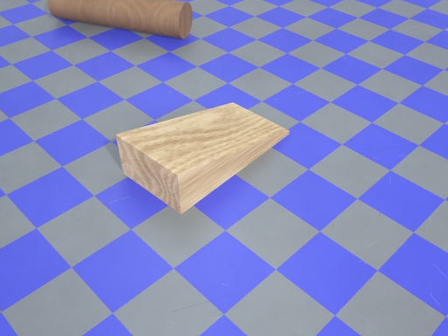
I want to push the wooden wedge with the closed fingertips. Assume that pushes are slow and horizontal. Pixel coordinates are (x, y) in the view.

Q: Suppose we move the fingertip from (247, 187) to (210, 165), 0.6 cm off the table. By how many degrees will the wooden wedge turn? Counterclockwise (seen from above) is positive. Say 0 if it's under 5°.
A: 0
